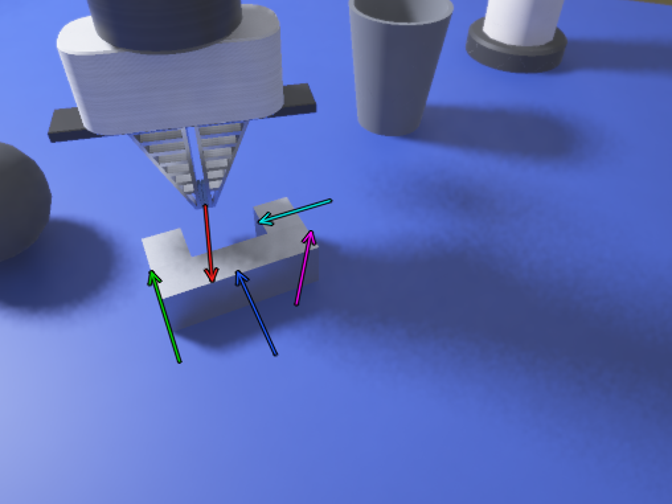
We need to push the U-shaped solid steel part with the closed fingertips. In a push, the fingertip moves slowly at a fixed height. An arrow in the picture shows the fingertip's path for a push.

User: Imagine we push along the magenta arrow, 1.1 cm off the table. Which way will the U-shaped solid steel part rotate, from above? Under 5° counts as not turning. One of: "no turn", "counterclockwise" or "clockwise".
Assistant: counterclockwise
